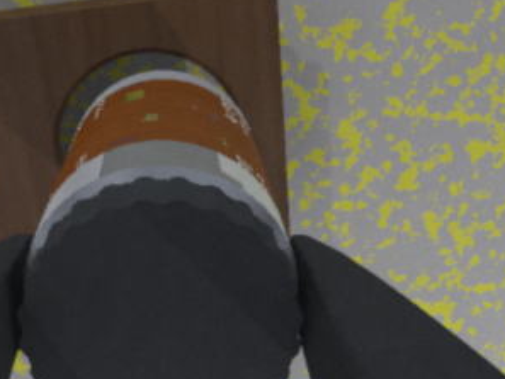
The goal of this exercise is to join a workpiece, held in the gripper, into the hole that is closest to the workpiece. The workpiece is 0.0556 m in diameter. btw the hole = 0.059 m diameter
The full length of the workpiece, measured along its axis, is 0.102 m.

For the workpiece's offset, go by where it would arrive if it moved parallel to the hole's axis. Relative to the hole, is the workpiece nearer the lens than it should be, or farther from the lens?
Farther
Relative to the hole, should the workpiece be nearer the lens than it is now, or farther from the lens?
Nearer
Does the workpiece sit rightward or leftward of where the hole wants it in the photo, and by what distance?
Rightward, 3.4 mm
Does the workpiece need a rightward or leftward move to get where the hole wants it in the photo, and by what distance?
Leftward, 3.4 mm
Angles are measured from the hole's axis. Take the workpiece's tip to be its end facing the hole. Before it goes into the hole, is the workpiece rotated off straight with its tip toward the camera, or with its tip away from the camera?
It's rotated with its tip away from the camera.
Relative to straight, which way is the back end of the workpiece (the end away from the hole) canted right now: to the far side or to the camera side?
Camera side
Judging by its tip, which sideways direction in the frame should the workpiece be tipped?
Left
